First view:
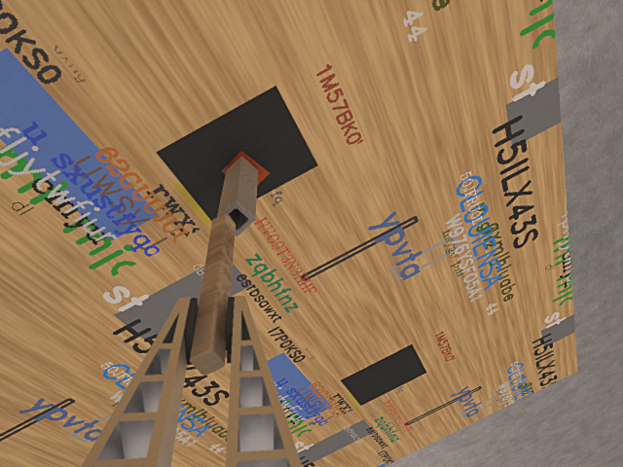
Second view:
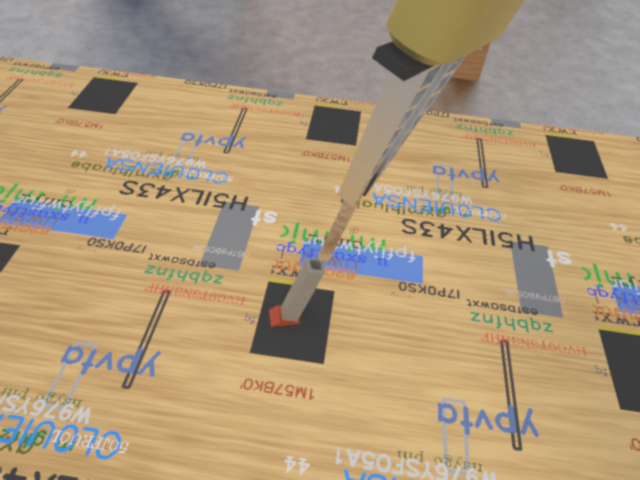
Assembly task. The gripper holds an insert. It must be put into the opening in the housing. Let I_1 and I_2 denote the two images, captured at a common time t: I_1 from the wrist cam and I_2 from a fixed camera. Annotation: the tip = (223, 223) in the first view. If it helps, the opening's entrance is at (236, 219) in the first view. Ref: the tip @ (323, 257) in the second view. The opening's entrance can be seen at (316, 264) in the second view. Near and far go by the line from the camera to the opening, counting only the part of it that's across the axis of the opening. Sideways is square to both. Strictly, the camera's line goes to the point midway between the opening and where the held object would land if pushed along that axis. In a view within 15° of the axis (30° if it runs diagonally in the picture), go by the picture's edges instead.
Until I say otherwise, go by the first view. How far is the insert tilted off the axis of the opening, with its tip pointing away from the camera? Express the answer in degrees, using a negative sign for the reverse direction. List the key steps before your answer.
If it were straight, the insert would be seen about 27° from end-on
It's seen about 28° from end-on
Its tail end leans 28 - 27 = 1° farther from the camera, so its tip points closer to the camera
Answer: -1
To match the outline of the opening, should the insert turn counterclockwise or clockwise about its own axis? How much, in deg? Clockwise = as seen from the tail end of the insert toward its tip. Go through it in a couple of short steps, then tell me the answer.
Across its tip, its midline runs from (216, 227) to (231, 219)
Matched to the opening, that would run from (217, 228) to (230, 217)
So it's rolled about 15° clockwise
Answer: 15 deg counterclockwise
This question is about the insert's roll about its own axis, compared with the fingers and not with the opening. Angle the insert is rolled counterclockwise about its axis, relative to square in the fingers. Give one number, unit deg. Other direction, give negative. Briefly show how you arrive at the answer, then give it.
Across its tip, its midline runs from (216, 227) to (231, 219)
Square in the fingers, that would run from (214, 223) to (233, 223)
So it's rolled about 30° counterclockwise
Answer: 30
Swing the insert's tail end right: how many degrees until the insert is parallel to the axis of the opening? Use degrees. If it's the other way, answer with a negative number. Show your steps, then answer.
Tip at (223, 223)
50 mm back along its center line: (215, 293)
If it were straight, that would be at (212, 289)
The difference has a component of 3.8 px right
At about 3.05 px/mm, that's 3.8 / 3.05 = 1.2 mm
Its tail end leans asin(1.2 / 50) = 1° that way, so its tip points left
Answer: -1
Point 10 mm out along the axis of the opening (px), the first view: (234, 230)
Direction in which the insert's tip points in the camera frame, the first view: [-0.09, -0.49, 0.87]
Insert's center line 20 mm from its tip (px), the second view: (333, 237)
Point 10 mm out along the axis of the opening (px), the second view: (321, 255)
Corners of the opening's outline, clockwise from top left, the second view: (309, 260), (320, 261), (322, 269), (311, 268)
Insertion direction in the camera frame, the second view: [-0.36, 0.67, 0.65]
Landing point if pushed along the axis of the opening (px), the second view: (320, 262)
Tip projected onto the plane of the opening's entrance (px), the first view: (224, 217)
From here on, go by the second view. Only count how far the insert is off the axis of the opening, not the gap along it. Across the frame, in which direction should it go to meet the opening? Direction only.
left
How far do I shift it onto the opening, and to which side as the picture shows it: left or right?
2.2 mm to the left
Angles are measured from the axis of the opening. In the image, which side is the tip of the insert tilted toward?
Right
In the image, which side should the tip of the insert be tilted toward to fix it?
Left
